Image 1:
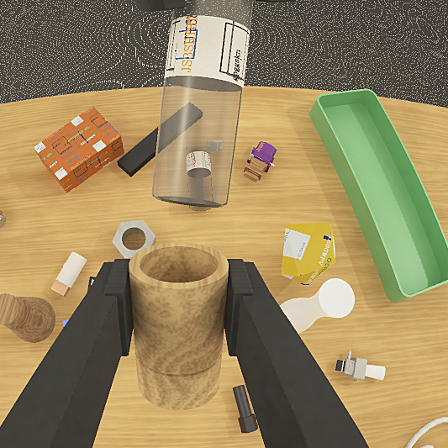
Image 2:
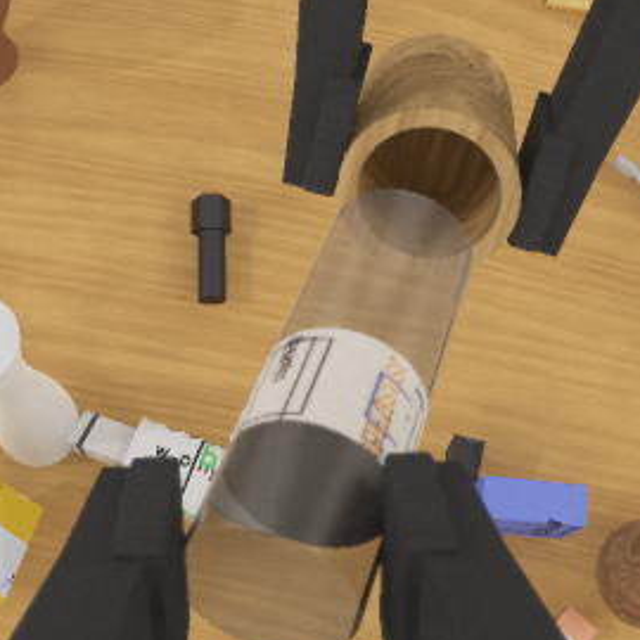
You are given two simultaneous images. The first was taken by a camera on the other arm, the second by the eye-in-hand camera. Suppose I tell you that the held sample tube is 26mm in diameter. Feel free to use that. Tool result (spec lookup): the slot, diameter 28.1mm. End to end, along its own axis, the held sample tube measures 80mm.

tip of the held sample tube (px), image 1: (189, 201)
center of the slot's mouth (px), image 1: (178, 263)
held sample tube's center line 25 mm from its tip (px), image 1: (198, 128)
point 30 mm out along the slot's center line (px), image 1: (178, 181)
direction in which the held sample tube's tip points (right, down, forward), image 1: [-0.11, 0.93, 0.35]
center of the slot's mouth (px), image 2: (429, 194)
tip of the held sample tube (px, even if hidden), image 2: (402, 247)
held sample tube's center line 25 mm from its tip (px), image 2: (368, 333)
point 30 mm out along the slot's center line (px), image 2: (423, 259)
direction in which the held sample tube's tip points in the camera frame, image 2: [0.30, -0.78, 0.55]
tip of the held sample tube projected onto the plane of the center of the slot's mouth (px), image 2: (408, 199)
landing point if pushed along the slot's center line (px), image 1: (188, 260)
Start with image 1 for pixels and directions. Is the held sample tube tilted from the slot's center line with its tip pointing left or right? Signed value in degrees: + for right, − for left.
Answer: -6.4
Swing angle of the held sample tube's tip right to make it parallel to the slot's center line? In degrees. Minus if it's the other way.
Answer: +6.4
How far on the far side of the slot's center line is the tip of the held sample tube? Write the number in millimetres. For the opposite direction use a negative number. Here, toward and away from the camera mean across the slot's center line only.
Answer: +2.4
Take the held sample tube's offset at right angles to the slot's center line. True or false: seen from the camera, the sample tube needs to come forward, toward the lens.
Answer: True
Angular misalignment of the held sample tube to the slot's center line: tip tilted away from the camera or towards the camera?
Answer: towards
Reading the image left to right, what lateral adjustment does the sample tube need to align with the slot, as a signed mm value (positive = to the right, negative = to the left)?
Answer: -3.5 mm
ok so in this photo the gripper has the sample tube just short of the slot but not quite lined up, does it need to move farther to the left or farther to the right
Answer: farther to the left
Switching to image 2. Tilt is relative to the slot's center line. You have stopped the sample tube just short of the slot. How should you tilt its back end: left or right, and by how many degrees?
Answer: Right, 8.4°
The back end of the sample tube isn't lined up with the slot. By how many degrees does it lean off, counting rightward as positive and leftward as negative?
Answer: -8.4°
